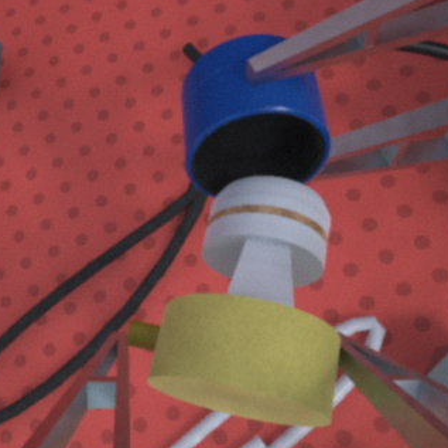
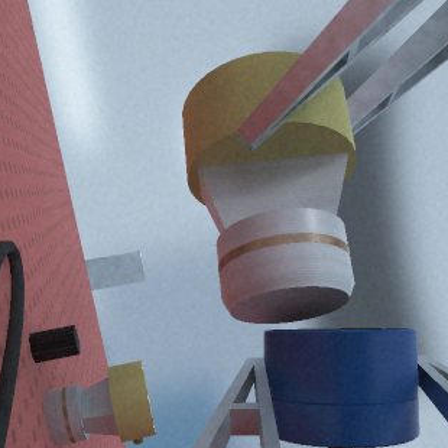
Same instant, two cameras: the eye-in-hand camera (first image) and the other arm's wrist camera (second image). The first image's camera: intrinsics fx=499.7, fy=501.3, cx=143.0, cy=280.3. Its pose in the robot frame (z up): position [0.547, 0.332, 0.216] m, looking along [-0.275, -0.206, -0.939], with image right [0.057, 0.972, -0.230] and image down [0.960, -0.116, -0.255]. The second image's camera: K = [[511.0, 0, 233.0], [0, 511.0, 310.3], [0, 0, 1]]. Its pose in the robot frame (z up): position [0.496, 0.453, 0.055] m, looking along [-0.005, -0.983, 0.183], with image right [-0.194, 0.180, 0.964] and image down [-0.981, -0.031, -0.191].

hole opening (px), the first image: (256, 161)
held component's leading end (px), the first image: (270, 206)
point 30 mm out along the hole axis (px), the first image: (272, 269)
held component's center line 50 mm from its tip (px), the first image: (236, 392)
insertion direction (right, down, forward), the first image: [-0.01, -0.90, 0.44]
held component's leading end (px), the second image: (289, 307)
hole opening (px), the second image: (337, 329)
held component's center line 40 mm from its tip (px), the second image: (268, 155)
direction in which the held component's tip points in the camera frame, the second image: [0.10, 0.95, -0.29]
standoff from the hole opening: 5.2 mm
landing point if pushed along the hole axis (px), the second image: (289, 330)
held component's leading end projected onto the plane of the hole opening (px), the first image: (268, 189)
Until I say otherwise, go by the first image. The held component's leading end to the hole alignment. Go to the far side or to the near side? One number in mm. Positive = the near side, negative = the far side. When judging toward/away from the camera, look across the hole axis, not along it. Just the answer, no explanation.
12.8
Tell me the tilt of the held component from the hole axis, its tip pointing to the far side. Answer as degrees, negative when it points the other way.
-1
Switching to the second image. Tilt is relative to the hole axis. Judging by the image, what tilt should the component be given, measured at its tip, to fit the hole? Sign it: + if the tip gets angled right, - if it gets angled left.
-7°
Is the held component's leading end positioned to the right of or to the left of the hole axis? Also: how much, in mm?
left, 11.0 mm
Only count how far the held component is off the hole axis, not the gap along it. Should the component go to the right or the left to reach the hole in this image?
The right
